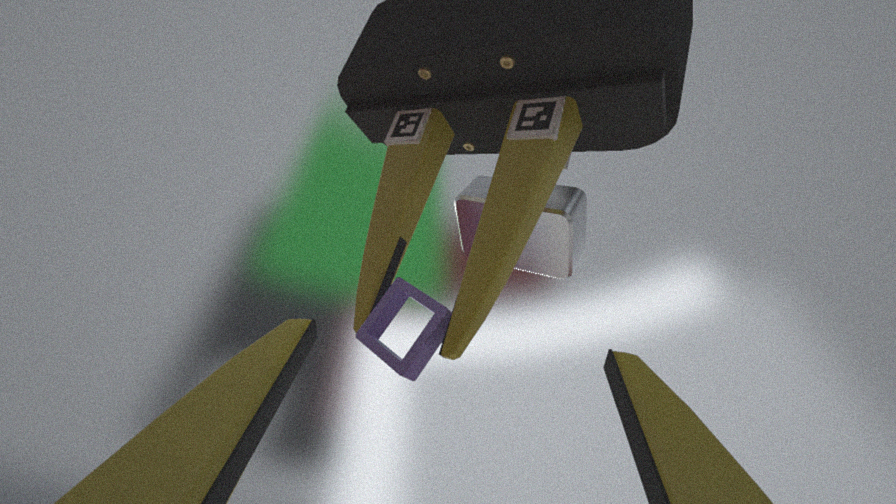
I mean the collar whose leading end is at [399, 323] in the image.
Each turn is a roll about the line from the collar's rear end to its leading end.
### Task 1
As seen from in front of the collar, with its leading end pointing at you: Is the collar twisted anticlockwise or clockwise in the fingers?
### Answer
Clockwise
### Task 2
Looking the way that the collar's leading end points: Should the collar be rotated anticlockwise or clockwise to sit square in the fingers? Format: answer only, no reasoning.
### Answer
Clockwise
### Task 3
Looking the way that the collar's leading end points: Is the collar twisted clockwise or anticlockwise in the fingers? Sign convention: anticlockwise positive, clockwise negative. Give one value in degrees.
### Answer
19
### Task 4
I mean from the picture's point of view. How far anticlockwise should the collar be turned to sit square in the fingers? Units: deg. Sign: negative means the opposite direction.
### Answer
19
